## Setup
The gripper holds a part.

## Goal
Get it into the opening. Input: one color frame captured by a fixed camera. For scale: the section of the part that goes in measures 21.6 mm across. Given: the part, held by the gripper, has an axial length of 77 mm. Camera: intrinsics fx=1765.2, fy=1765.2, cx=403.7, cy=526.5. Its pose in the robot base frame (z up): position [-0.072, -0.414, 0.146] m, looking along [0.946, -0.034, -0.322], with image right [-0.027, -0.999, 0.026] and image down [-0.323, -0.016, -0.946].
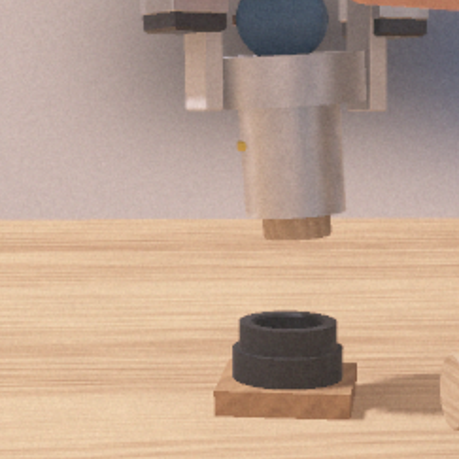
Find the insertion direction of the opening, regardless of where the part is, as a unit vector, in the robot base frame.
[0.00, 0.00, -1.00]
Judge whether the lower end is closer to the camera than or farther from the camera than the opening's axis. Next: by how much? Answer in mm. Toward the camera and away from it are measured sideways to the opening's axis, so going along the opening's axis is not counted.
Unclear from this view: probably between 8.0 mm farther and 20.0 mm farther. I'd look again from closer, or from another side.
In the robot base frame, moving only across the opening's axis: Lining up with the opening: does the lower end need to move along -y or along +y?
+y
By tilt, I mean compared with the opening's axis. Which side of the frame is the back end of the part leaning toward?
Left
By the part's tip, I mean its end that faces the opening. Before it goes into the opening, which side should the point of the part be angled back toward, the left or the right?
It should be angled back toward the left.
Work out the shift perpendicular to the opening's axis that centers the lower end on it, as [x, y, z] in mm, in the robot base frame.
[-9.5, 2.6, 0.0]
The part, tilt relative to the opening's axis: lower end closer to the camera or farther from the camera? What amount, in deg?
Closer, 3.1°
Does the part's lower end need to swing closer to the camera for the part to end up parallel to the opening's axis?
No
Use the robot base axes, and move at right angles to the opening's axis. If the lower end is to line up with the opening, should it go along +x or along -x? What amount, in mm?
Can't tell exactly from this view: somewhere between 20.0 mm -x and 8.0 mm -x. I'd look again from closer, or from another side.
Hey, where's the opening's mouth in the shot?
(288, 321)
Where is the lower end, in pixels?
(297, 236)
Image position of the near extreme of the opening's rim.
(288, 328)
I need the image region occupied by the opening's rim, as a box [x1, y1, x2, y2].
[253, 313, 322, 328]
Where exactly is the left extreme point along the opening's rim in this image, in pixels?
(253, 320)
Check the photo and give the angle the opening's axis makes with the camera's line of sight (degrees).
77.8°
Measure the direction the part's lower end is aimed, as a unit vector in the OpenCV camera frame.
[0.05, 0.96, 0.27]
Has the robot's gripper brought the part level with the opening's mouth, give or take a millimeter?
No
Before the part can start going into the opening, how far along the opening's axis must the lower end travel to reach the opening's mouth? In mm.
25.2 mm
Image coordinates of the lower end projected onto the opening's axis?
(288, 241)
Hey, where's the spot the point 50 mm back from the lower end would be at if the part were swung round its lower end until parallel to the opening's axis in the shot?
(298, 74)
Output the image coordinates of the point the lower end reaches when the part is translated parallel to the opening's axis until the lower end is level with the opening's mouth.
(297, 314)
